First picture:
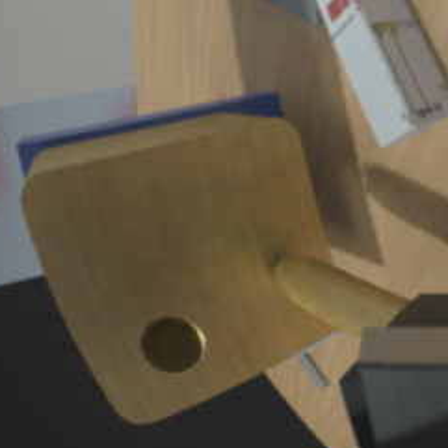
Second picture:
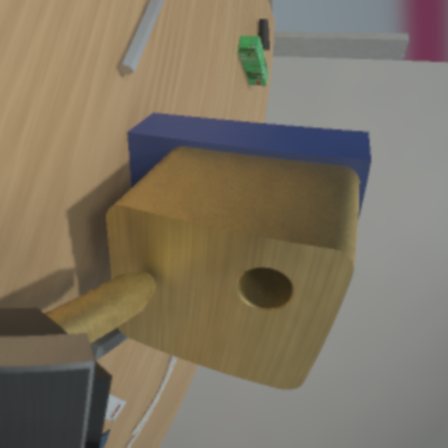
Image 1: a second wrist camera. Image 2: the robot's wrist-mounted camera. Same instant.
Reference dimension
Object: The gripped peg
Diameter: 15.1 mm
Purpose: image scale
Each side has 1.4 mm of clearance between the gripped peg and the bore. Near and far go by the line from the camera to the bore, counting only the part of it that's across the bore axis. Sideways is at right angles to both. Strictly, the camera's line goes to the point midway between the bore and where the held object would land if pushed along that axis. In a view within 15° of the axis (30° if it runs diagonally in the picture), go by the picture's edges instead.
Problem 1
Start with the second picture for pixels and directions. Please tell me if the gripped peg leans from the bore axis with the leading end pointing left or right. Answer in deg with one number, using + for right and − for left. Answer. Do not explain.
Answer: 13
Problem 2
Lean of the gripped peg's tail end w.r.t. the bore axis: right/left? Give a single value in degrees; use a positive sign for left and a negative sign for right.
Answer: 13
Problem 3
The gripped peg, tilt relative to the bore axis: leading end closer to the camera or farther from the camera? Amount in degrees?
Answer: Farther, 8 deg
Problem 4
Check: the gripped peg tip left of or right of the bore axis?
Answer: Left
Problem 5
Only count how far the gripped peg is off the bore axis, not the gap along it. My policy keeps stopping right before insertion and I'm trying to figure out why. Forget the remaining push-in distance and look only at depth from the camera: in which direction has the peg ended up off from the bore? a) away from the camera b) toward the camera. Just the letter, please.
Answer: a
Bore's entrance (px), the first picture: (173, 346)
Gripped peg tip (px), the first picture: (287, 269)
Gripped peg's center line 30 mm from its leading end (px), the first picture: (366, 311)
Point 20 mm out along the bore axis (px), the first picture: (197, 382)
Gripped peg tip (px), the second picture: (146, 282)
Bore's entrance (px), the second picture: (264, 289)
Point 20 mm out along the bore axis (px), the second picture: (243, 338)
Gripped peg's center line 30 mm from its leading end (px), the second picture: (83, 320)
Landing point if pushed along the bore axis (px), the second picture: (149, 278)
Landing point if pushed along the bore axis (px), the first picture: (283, 266)
